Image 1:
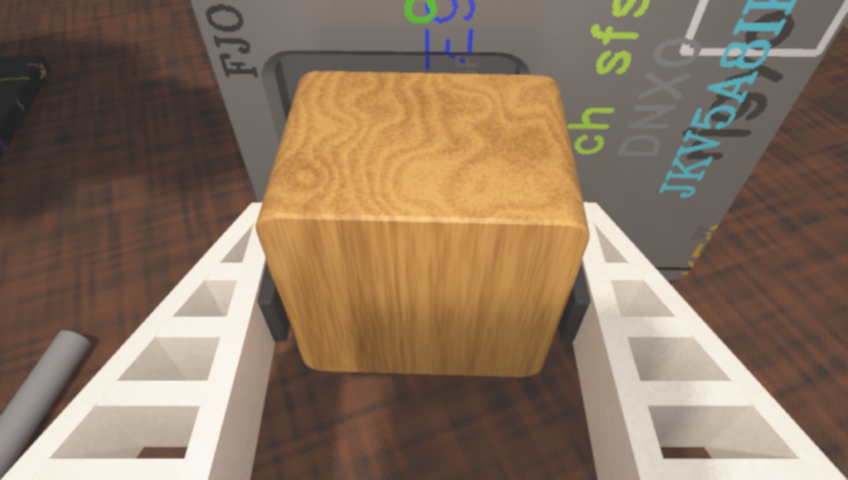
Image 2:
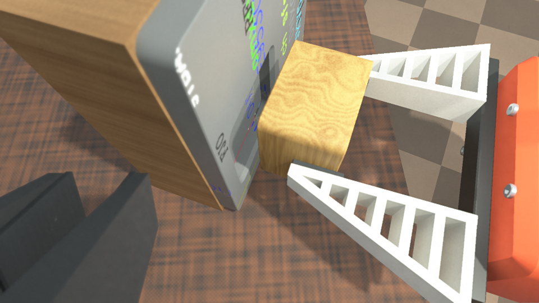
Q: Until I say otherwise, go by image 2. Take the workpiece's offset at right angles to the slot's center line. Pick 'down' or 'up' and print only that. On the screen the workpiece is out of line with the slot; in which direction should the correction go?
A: down
